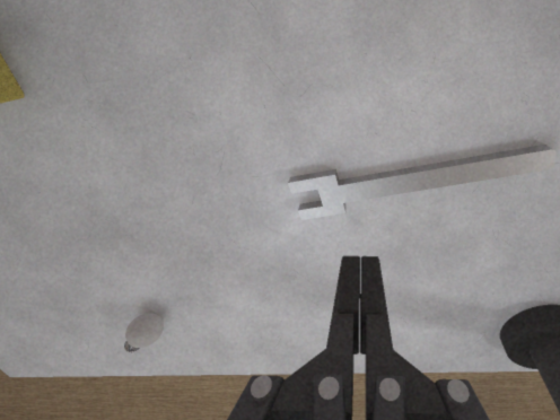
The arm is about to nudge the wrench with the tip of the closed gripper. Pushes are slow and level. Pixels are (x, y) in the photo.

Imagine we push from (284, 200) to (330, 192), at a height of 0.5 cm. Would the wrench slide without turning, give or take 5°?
Yes
